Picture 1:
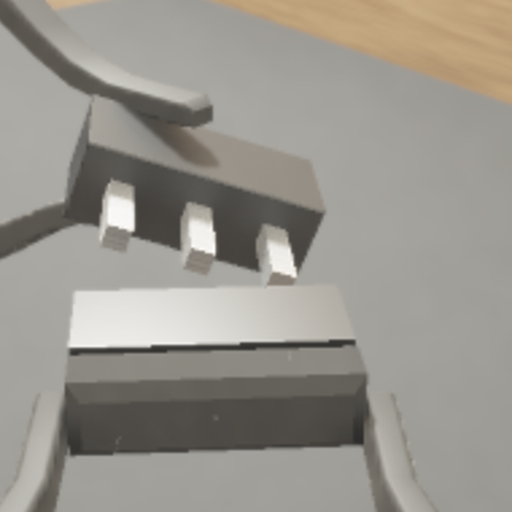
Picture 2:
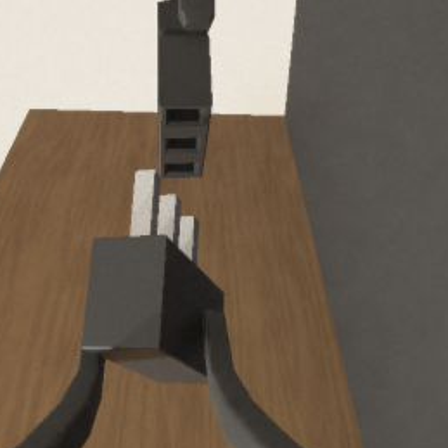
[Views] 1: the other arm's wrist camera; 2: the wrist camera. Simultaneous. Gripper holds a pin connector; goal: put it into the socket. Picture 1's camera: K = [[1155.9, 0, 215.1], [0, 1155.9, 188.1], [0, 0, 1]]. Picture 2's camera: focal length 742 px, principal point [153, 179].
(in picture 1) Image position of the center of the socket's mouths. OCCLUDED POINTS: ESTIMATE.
[206, 319]
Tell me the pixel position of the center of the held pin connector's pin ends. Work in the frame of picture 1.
[199, 261]
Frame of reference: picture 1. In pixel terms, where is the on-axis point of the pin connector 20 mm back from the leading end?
[193, 196]
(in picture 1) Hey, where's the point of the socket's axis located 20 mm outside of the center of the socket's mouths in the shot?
[199, 253]
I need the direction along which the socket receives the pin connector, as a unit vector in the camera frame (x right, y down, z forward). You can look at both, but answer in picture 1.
[0.06, 0.37, -0.93]
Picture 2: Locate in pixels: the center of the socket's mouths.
[183, 145]
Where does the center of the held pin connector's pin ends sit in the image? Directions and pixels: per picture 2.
[169, 198]
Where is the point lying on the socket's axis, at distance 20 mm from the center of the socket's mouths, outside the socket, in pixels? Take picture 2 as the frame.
[185, 241]
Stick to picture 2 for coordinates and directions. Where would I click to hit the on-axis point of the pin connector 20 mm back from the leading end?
[163, 300]
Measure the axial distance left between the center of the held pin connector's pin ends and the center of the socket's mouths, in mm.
11.3
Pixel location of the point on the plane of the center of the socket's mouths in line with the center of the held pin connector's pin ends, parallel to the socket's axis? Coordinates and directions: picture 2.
[168, 145]
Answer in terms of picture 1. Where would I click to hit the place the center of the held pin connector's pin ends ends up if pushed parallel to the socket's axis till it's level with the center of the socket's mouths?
[203, 299]
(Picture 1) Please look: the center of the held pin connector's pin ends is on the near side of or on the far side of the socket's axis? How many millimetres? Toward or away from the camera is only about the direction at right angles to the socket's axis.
2.9 mm to the near side
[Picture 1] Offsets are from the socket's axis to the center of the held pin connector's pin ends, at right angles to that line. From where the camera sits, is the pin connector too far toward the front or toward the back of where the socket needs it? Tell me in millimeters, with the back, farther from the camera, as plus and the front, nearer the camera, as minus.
-2.9 mm
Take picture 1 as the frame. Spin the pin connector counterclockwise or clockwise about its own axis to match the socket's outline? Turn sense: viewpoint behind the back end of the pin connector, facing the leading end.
Clockwise
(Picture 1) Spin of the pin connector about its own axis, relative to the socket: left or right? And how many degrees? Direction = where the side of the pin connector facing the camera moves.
19° right
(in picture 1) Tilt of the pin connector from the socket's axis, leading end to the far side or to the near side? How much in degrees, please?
5° to the far side
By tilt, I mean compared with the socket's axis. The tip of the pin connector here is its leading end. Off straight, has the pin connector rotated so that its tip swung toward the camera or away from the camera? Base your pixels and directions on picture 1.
Away from the camera
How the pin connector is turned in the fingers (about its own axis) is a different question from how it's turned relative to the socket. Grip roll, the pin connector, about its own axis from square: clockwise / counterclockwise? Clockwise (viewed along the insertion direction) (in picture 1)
Counterclockwise
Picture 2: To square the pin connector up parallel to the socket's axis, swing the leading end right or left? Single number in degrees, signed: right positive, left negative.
-5
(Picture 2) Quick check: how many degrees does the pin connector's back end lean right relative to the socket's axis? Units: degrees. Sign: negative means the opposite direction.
-5
